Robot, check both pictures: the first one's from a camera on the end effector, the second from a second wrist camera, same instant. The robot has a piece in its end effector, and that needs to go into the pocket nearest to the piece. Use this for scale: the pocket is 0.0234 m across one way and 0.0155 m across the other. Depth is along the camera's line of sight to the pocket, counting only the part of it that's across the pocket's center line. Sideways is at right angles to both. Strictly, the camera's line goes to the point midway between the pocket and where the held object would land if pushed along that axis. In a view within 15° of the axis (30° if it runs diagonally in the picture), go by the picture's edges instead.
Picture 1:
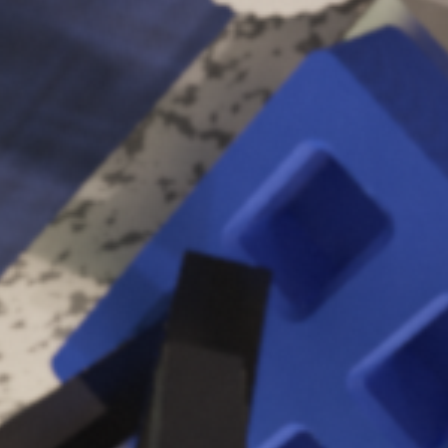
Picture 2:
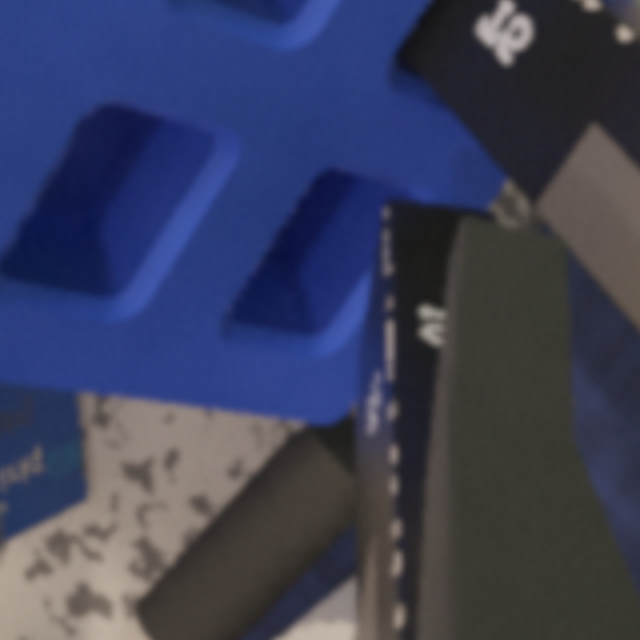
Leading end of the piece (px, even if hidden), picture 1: [216, 307]
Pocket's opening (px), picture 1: [303, 234]
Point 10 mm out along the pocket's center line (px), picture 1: [270, 256]
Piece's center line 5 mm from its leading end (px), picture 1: [211, 332]
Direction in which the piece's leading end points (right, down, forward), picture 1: [0.12, -0.65, 0.75]
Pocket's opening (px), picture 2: [329, 265]
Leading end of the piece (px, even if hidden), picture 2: [426, 284]
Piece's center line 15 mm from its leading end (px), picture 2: [432, 351]
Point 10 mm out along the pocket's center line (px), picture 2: [364, 318]
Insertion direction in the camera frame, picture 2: [-0.51, -0.54, 0.67]
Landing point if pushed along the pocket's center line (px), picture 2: [368, 204]
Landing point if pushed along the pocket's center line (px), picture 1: [269, 271]
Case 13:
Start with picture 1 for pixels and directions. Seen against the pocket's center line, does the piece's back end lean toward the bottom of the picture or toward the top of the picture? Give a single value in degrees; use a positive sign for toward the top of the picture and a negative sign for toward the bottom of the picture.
-29
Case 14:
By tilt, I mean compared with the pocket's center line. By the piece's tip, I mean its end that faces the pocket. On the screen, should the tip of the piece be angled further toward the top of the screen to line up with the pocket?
No
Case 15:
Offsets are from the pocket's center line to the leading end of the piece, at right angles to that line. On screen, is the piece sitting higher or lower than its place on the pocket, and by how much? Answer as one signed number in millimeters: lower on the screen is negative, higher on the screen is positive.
-1.7 mm
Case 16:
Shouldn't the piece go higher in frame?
Yes
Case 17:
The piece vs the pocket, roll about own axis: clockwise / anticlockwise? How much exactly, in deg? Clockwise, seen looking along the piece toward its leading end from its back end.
22° anticlockwise
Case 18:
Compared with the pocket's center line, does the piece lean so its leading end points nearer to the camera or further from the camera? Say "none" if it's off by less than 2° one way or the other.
Further
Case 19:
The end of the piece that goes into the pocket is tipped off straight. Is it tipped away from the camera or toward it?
away
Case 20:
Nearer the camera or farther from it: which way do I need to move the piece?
Nearer the camera.
